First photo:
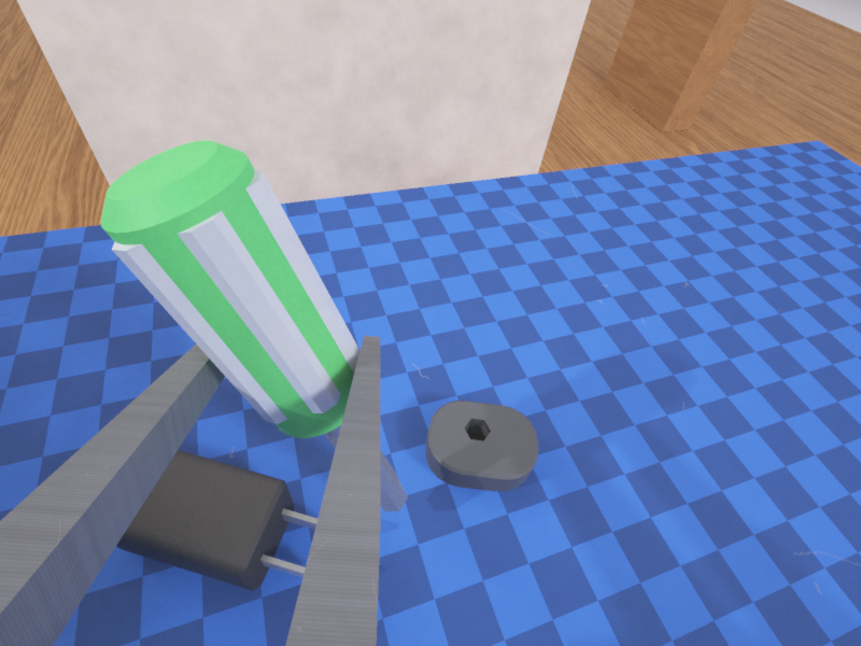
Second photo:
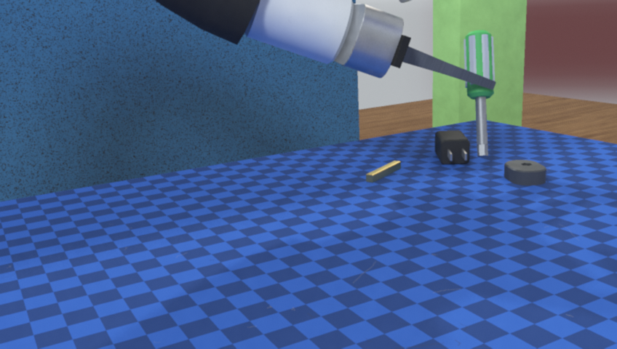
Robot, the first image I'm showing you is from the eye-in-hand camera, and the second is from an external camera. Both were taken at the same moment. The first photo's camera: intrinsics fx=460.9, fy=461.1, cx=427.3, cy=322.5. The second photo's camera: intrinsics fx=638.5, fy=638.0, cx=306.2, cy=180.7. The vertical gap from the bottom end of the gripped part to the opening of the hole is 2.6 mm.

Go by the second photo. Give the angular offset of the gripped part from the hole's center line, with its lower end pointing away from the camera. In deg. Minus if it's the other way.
-20
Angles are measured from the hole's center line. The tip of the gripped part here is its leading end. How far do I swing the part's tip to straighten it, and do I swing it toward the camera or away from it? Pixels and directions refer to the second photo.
20°, away from the camera
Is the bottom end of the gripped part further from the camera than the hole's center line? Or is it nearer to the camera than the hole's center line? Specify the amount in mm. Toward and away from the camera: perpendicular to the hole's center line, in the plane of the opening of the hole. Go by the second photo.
further, 12.8 mm
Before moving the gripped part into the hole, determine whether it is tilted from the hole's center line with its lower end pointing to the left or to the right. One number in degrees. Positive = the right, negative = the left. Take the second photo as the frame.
4
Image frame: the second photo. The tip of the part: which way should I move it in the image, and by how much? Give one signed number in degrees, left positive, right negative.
4°
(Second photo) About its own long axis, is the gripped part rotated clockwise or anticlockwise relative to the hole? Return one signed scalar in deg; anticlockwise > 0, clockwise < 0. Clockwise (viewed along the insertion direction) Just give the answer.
3
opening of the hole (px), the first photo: (477, 429)
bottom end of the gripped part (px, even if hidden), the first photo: (394, 499)
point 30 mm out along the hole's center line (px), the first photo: (494, 382)
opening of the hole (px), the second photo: (526, 164)
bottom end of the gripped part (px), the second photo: (482, 156)
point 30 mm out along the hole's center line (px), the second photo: (528, 128)
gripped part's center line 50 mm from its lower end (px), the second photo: (480, 99)
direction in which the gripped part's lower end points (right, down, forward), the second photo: [0.01, 1.00, -0.09]
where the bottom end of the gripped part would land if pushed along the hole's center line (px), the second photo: (482, 159)
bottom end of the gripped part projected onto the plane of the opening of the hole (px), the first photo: (394, 502)
